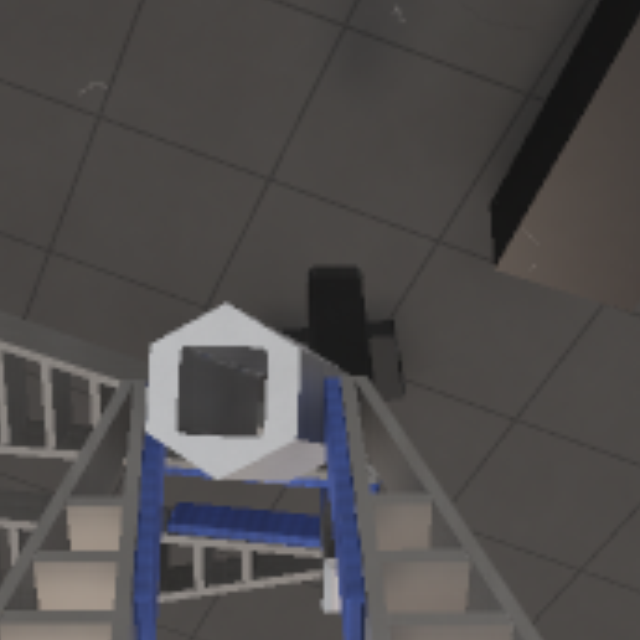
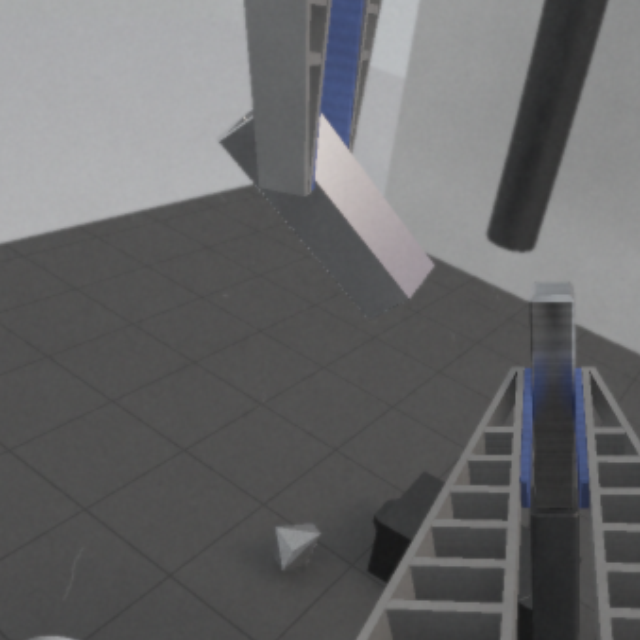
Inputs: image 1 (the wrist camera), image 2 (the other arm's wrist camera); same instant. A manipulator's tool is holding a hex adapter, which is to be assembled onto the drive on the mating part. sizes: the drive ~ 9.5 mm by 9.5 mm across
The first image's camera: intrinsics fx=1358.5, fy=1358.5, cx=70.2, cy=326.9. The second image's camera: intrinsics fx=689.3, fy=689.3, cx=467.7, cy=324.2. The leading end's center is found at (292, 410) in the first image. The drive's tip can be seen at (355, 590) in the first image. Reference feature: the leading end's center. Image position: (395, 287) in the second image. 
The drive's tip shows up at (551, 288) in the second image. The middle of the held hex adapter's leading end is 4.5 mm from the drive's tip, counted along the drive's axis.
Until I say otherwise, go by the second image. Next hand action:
Swing the hex adapter's back end 29 degrees right and 8 degrees away from the camera, pivoting on its leading end. Shift the hex adapter 33 mm right and 5 mm away from the camera. Then guide it straight on.
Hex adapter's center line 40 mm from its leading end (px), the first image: (227, 392)
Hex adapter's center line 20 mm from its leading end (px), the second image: (334, 210)
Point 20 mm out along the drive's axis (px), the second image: (550, 196)
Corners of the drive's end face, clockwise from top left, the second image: (533, 282), (570, 281), (571, 295), (533, 295)
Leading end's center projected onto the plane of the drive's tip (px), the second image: (398, 307)
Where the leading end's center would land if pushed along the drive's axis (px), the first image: (293, 397)

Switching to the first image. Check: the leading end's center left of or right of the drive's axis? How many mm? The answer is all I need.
Left, 8 mm

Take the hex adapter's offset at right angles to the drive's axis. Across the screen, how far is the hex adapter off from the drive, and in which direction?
8 mm to the left

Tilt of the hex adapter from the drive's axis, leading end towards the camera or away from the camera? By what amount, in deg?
Away, 29 degrees
